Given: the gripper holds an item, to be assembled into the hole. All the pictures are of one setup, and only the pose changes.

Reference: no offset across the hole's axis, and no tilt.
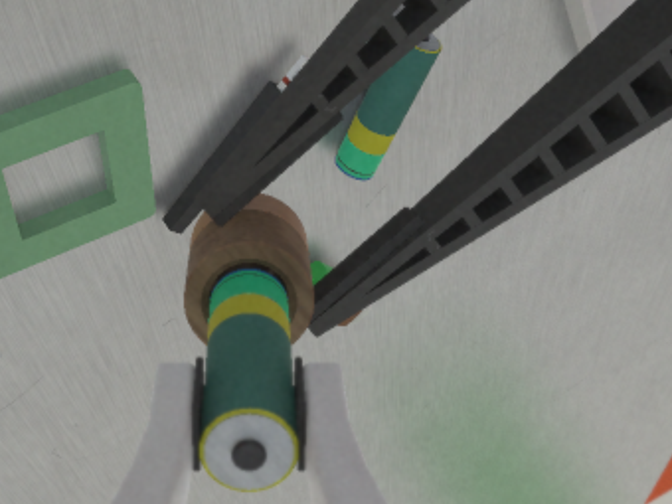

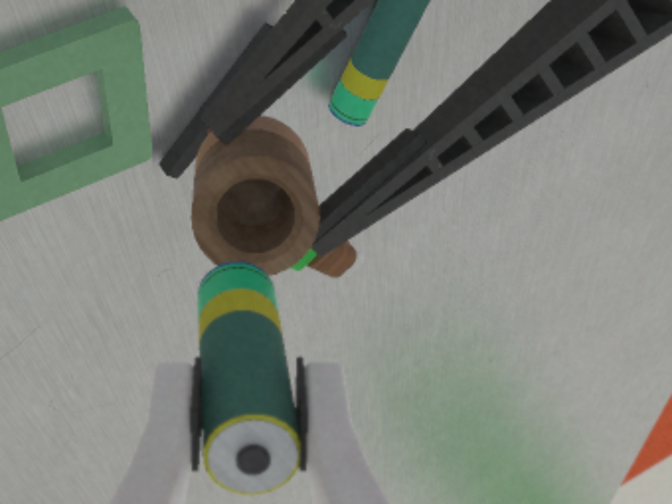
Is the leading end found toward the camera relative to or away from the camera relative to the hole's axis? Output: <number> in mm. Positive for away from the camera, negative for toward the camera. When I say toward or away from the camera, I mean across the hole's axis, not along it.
10.3
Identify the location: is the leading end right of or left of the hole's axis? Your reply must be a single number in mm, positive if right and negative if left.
-4.1
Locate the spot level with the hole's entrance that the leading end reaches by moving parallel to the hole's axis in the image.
(235, 271)
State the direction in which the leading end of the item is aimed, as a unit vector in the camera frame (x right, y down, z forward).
[-0.06, -0.54, 0.84]
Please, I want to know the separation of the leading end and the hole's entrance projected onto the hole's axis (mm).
10.9 mm

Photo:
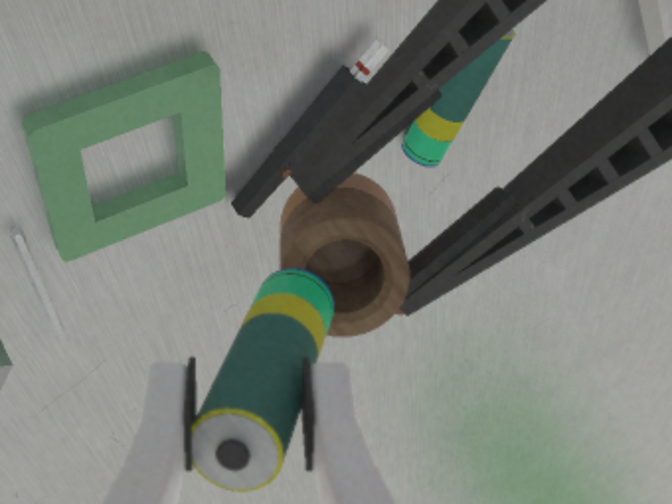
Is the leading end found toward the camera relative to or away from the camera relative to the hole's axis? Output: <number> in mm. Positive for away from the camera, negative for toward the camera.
2.0
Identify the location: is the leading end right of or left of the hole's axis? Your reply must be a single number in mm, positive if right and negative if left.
-9.2
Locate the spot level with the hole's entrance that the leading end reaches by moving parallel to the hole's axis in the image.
(295, 294)
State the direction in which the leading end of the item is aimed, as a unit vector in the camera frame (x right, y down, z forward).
[0.21, -0.50, 0.84]
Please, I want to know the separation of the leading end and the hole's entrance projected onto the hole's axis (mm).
4.0 mm

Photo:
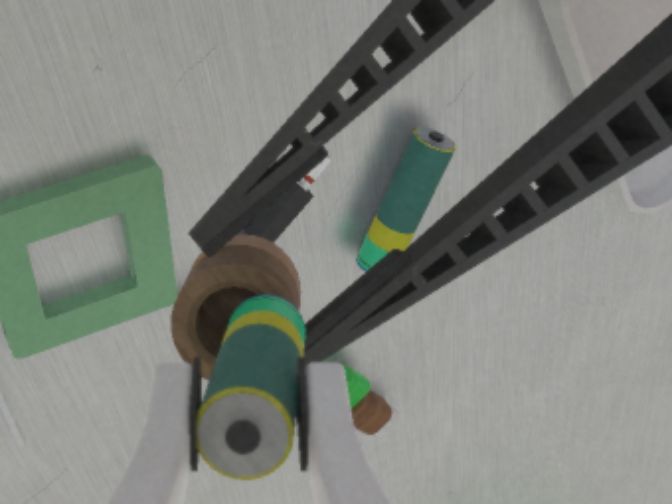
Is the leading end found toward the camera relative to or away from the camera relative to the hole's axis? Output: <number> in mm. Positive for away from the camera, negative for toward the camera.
-1.3
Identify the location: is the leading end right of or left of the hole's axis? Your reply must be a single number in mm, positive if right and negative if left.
6.2
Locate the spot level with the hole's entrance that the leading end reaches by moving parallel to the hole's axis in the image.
(267, 327)
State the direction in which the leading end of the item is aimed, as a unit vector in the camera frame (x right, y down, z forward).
[0.08, -0.35, 0.93]
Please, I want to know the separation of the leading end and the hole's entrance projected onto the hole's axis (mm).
2.2 mm

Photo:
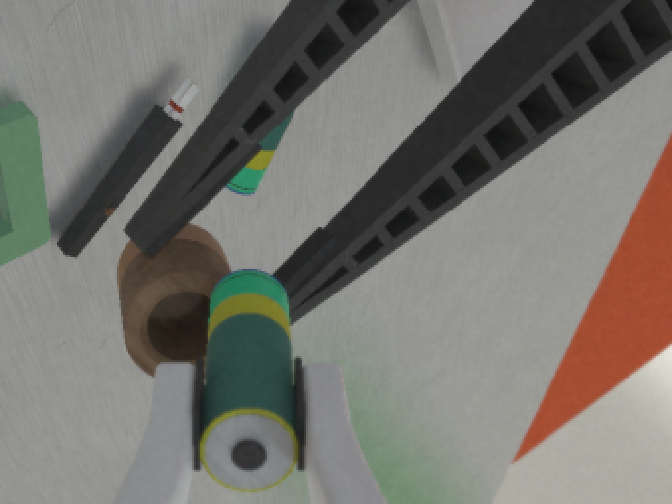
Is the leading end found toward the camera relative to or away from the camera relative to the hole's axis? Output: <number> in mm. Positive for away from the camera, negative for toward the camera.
-5.1
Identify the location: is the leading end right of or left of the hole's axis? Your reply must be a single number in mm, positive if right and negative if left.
12.7
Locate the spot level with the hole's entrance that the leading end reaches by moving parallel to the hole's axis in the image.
(242, 287)
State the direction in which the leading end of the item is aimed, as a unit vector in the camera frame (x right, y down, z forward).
[0.00, -0.50, 0.87]
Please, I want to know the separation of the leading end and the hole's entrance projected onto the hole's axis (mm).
7.3 mm

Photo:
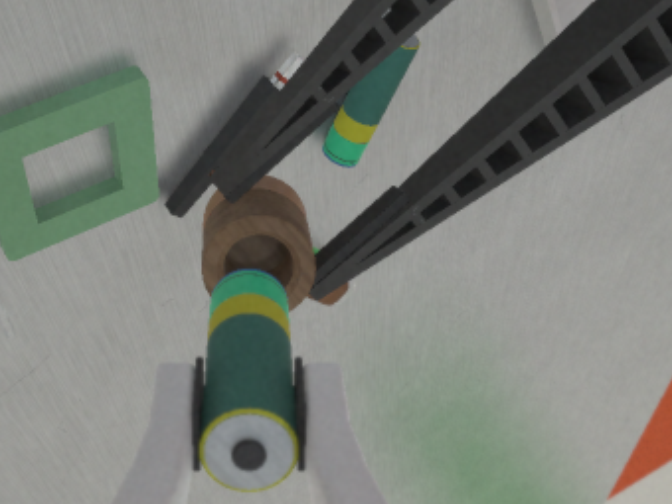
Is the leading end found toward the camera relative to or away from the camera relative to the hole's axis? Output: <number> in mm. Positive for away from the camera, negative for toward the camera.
-6.3
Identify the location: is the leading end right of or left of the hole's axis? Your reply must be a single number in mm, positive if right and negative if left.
-2.4
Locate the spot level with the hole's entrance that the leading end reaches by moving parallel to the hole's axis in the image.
(245, 243)
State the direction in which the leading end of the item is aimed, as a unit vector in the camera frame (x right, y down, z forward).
[0.00, -0.50, 0.87]
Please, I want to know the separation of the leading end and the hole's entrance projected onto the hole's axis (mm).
29.2 mm

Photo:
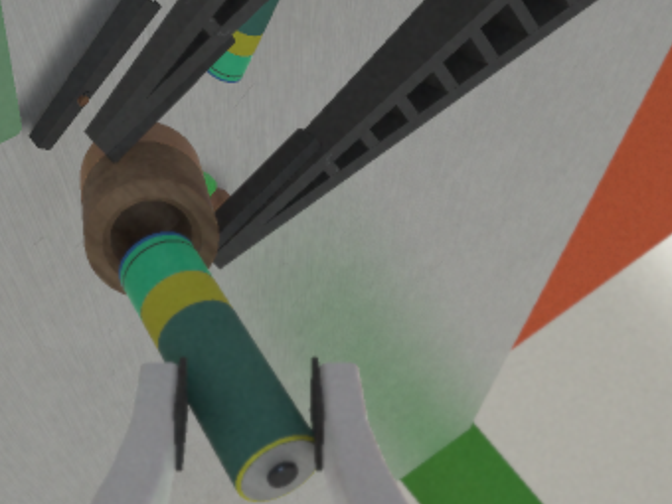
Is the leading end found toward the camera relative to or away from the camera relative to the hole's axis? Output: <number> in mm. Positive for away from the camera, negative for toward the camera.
1.9
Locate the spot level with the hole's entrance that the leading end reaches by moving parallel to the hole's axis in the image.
(154, 251)
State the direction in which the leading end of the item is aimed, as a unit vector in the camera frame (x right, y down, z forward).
[-0.42, -0.69, 0.59]
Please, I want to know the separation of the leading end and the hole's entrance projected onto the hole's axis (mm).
4.6 mm

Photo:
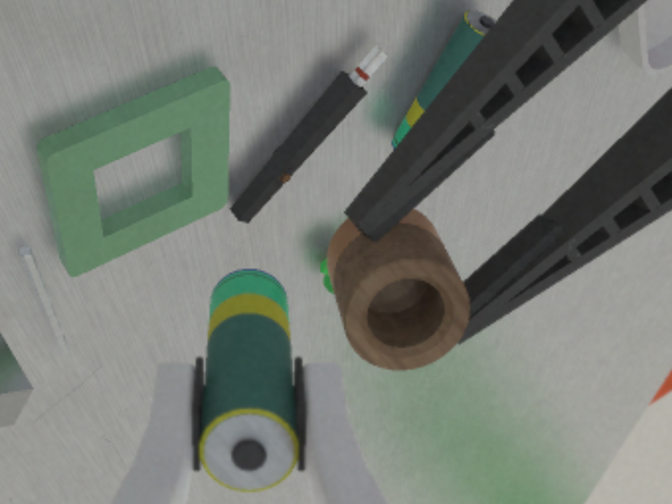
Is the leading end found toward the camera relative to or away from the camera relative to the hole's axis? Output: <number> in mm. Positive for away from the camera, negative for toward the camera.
-12.5
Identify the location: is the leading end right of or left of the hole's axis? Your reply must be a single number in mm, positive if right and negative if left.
-27.7
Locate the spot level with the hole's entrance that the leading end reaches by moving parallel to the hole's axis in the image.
(248, 299)
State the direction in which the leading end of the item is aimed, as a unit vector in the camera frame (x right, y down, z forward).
[0.00, -0.50, 0.87]
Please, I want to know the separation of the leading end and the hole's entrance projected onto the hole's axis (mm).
1.7 mm
